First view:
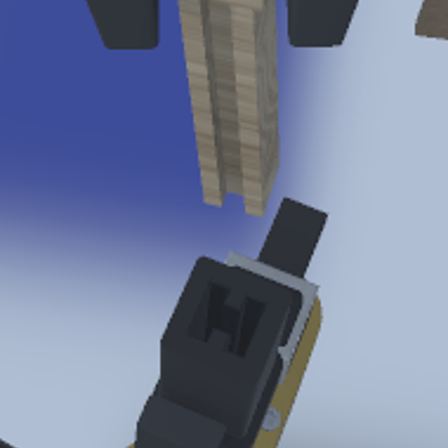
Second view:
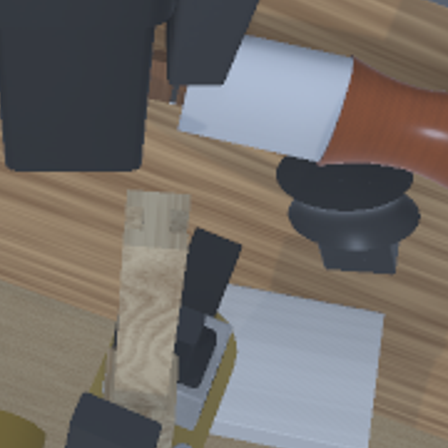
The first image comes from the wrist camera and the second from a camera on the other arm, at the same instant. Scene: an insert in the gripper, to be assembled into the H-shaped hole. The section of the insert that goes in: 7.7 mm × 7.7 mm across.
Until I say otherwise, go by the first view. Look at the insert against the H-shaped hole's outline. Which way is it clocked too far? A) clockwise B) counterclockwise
B

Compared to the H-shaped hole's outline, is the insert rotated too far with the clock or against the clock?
against

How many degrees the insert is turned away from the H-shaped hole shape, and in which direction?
5° counterclockwise

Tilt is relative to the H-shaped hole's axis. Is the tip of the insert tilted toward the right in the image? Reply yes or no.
yes

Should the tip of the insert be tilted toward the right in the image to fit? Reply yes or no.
no

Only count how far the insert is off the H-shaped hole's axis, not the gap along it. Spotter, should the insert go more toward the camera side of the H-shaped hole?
Yes

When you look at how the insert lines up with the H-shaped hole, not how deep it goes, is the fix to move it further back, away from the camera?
No

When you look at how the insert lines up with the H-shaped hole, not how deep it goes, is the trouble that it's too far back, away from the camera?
Yes

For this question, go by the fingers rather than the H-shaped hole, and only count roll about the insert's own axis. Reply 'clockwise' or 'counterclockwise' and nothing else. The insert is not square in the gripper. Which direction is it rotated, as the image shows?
clockwise

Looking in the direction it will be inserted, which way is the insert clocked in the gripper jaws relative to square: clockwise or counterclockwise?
Clockwise
